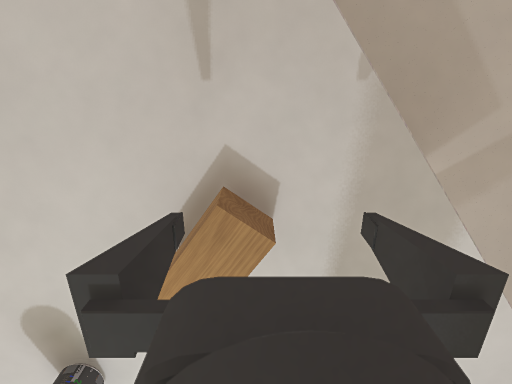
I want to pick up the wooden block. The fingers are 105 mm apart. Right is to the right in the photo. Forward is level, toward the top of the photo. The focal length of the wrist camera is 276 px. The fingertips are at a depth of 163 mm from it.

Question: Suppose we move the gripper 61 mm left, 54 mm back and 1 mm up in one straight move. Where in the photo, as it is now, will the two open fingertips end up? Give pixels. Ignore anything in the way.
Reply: (97, 298) and (257, 298)

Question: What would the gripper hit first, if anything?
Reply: Nothing

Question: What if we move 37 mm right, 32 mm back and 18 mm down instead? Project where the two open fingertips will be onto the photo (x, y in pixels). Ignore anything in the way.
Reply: (248, 253) and (399, 253)

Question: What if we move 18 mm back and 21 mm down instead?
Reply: (193, 232) and (347, 232)

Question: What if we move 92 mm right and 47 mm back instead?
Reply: (332, 287) and (493, 287)

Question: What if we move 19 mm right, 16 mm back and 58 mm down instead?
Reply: (226, 208) and (356, 208)
